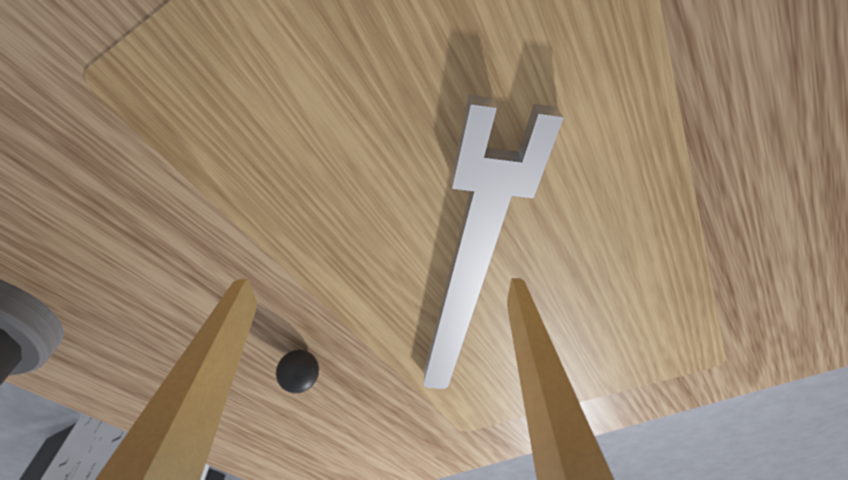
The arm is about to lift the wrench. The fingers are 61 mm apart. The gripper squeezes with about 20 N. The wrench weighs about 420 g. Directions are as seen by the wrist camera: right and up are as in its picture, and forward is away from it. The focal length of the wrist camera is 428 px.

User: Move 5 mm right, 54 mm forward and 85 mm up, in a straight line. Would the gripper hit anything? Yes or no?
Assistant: No

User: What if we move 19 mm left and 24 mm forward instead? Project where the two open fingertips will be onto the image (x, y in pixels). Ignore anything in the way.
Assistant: [220, 281] and [428, 280]

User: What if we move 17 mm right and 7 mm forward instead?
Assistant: [332, 289] and [571, 288]

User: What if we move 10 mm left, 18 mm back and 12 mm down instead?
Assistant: [164, 364] and [474, 363]

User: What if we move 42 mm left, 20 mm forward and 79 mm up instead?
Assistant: [132, 4] and [347, 3]

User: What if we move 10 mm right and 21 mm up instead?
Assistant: [293, 204] and [550, 203]

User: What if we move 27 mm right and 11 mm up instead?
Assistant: [366, 245] and [622, 244]

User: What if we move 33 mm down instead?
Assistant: [252, 428] and [508, 427]
